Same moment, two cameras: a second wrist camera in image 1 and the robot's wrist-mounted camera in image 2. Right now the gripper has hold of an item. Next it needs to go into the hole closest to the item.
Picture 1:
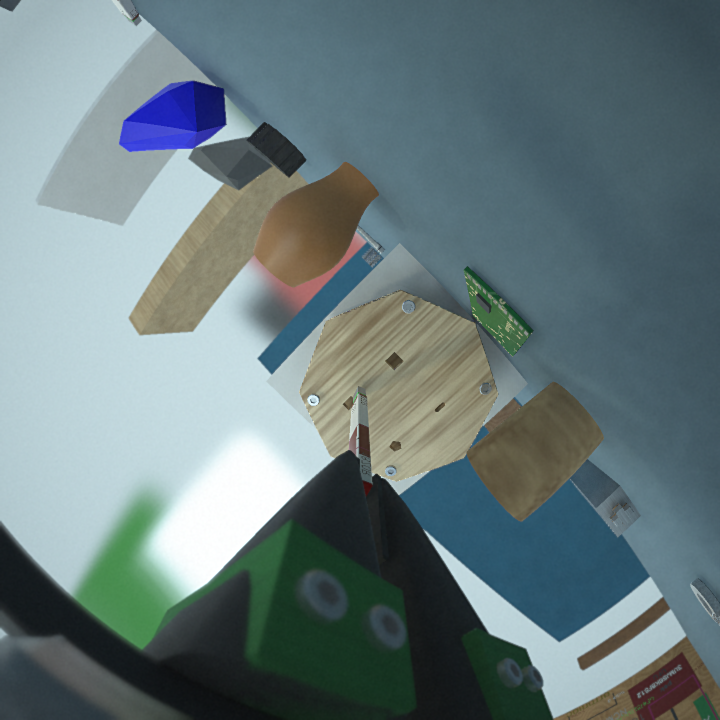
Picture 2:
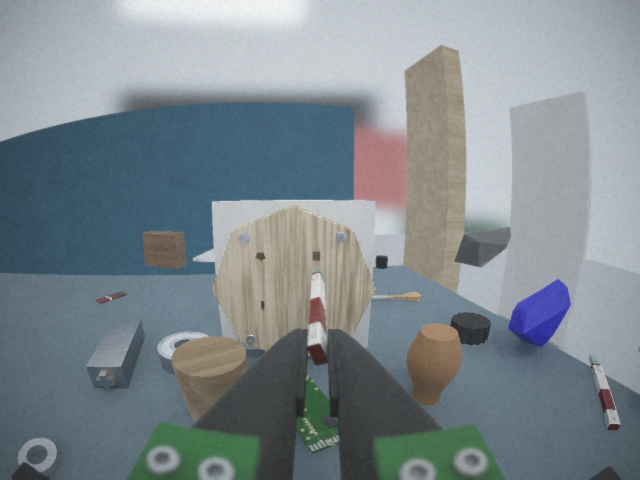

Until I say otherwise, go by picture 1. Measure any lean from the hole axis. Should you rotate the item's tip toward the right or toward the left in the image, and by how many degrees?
Toward the right, 5°

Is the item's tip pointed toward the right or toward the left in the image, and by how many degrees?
Toward the left, 5°

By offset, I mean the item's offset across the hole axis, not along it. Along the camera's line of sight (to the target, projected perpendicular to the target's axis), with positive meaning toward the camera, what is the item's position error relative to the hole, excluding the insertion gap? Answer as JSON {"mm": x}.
{"mm": 7.4}

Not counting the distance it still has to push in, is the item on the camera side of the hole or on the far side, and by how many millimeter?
On the camera side, 7.4 mm.

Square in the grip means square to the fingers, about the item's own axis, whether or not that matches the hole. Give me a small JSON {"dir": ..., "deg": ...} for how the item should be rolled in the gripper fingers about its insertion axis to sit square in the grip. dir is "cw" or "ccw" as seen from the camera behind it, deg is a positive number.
{"dir": "cw", "deg": 20}

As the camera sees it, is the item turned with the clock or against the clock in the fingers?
against

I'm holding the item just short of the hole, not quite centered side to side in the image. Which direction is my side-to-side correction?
Leftward.

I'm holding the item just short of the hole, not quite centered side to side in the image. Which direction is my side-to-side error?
Rightward.

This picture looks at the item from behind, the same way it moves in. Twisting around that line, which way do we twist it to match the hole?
Clockwise.
